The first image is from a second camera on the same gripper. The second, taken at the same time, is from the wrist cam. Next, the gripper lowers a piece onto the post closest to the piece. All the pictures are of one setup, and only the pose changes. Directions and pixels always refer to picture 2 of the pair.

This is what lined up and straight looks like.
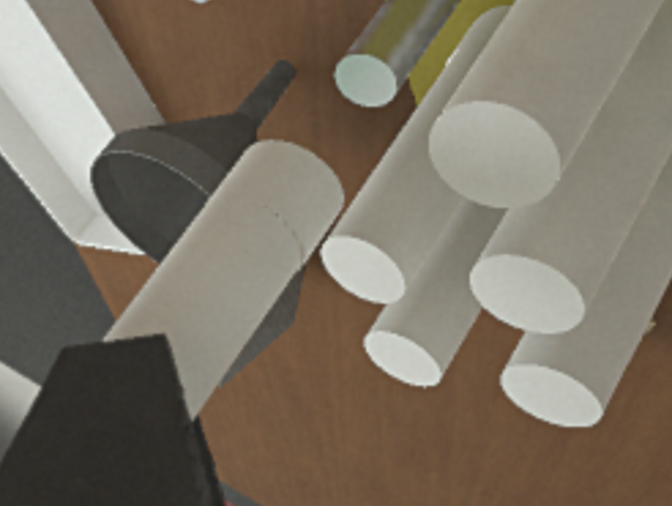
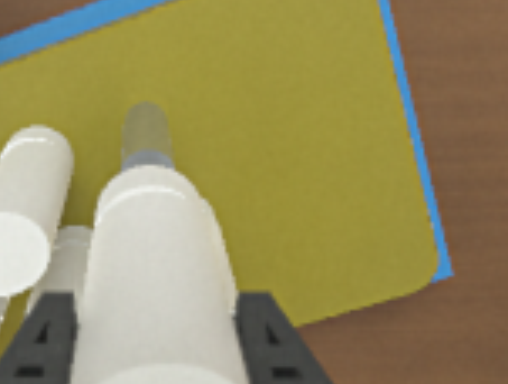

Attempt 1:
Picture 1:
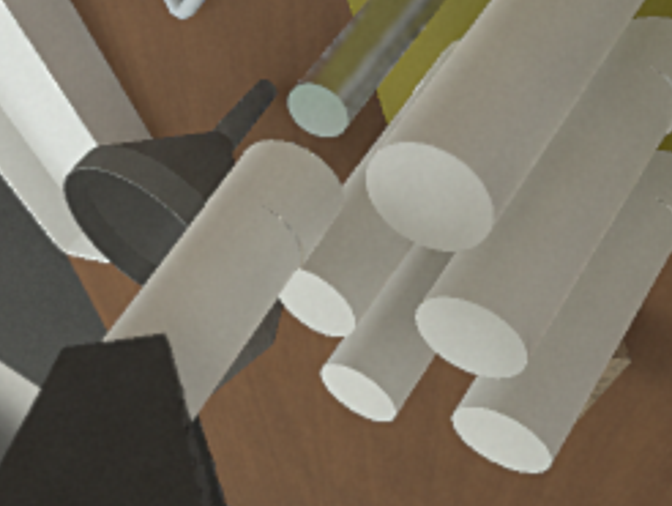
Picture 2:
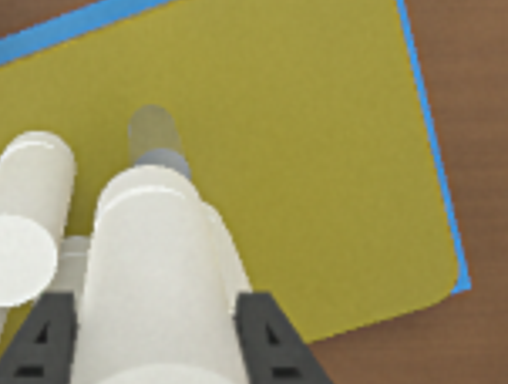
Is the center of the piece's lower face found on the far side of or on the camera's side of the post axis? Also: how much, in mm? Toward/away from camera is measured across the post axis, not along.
3 mm to the far side

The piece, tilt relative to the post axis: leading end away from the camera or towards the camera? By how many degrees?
2 deg towards
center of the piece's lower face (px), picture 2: [149, 216]

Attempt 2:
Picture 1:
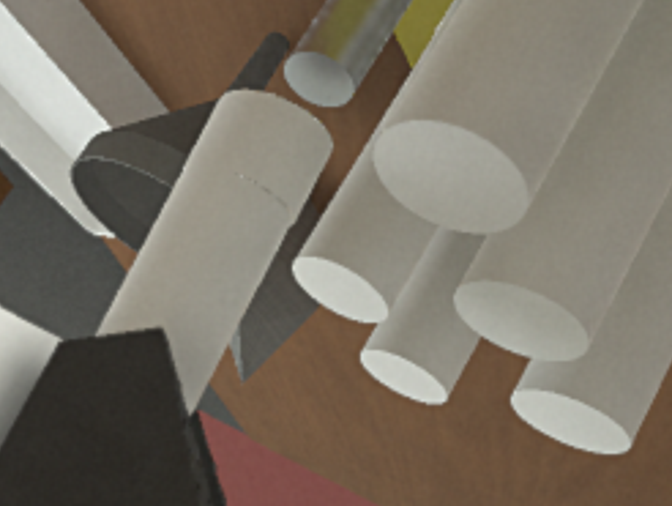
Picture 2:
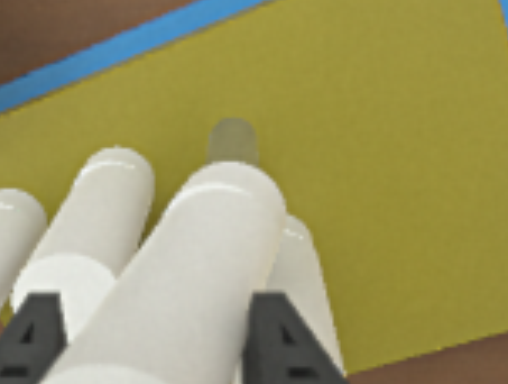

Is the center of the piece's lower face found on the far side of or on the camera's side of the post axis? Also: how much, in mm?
2 mm to the camera's side

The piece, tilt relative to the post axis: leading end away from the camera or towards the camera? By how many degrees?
1 deg towards
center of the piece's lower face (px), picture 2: [230, 213]

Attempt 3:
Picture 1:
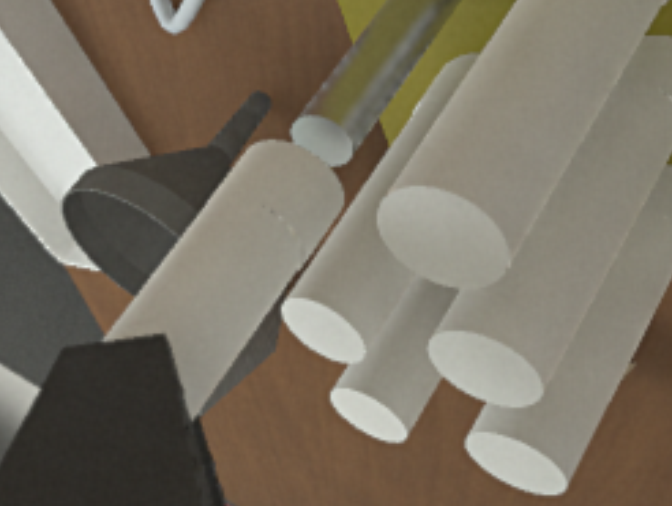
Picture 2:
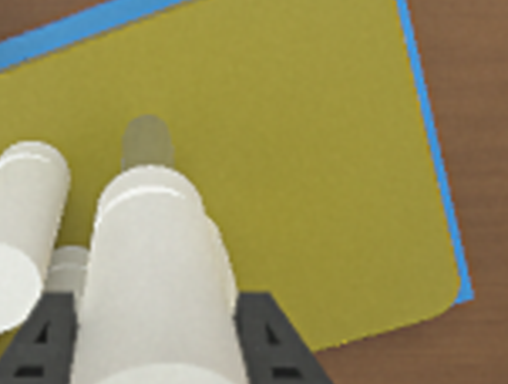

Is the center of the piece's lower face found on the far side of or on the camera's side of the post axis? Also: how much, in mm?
0 mm

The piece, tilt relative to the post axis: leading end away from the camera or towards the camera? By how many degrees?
0 deg
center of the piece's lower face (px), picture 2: [150, 217]

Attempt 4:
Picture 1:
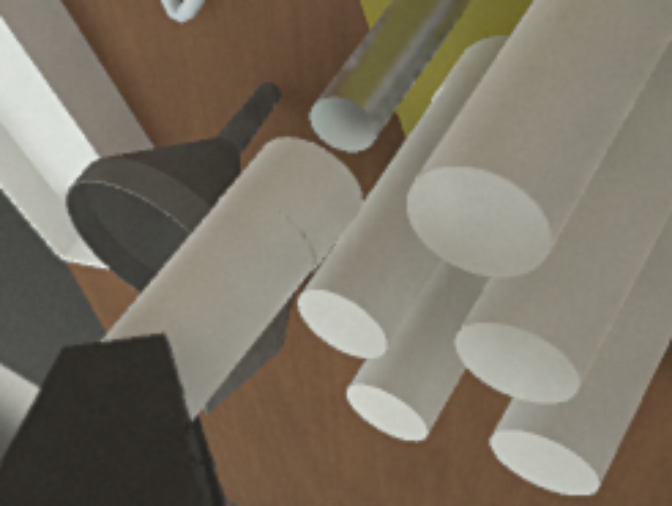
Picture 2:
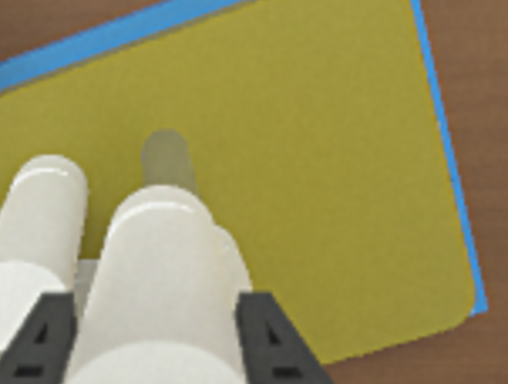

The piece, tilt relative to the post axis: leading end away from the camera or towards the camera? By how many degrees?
5 deg away
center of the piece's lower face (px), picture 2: [162, 237]
